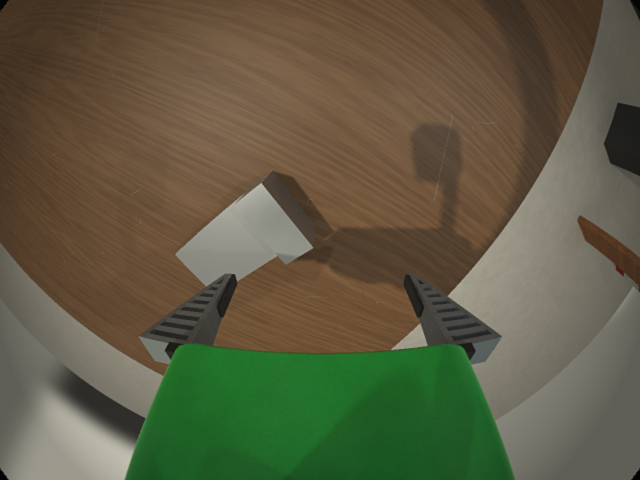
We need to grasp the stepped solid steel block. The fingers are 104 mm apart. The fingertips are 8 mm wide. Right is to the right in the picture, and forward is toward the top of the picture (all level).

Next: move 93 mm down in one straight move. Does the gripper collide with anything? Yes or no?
Yes

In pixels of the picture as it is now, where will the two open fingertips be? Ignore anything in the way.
[265, 219] and [375, 219]

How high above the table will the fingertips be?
-15 mm

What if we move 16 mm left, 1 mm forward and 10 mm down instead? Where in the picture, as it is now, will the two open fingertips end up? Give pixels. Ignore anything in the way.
[218, 268] and [376, 270]

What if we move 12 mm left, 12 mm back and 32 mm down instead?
[236, 265] and [373, 266]
